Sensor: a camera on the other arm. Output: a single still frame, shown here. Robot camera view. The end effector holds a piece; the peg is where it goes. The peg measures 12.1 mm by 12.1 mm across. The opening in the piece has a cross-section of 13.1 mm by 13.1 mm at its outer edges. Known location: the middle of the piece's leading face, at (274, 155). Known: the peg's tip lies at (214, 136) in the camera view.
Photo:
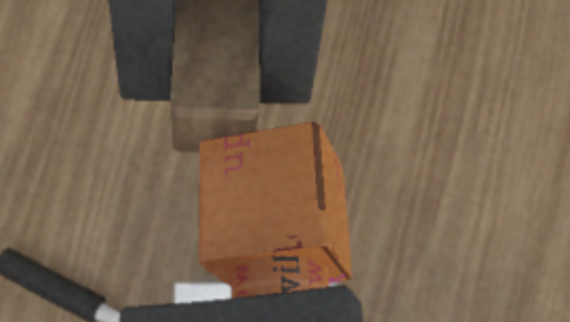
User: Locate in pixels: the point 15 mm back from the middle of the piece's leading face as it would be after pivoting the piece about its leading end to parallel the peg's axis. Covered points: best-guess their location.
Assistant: (275, 252)

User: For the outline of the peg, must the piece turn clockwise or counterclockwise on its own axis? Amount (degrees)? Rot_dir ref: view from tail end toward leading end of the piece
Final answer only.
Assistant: 21 degrees clockwise

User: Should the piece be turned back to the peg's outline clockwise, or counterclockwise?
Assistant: clockwise

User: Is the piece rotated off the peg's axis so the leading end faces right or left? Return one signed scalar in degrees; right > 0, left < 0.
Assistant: -1

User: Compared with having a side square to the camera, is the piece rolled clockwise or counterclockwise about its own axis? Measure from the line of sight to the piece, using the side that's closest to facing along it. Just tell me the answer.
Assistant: counterclockwise

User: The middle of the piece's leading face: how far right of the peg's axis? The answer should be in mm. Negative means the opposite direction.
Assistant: +9

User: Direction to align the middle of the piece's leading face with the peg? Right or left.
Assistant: left

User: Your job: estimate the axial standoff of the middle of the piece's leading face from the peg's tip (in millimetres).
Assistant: 1

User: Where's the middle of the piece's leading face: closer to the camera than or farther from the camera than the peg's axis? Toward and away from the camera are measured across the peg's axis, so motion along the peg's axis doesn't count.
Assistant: farther

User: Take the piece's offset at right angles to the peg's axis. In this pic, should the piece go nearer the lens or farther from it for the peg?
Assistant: Nearer

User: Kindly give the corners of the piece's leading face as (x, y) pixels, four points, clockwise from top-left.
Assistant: (196, 140), (317, 119), (344, 169), (237, 186)

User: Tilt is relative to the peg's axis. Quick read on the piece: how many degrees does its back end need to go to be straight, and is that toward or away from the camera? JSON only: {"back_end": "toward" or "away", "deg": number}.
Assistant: {"back_end": "toward", "deg": 2}

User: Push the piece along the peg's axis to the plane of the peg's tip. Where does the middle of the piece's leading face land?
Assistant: (274, 152)

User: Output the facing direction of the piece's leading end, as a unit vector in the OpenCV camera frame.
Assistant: [-0.01, -0.82, 0.57]

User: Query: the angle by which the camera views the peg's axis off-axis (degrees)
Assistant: 61
